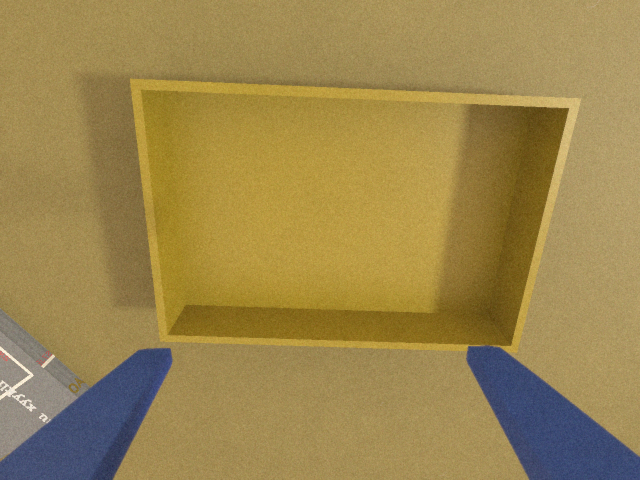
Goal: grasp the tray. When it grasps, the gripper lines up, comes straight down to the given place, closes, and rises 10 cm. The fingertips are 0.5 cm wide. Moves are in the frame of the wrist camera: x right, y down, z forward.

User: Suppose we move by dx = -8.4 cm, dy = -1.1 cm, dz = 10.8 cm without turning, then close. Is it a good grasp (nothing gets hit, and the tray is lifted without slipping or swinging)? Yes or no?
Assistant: Yes
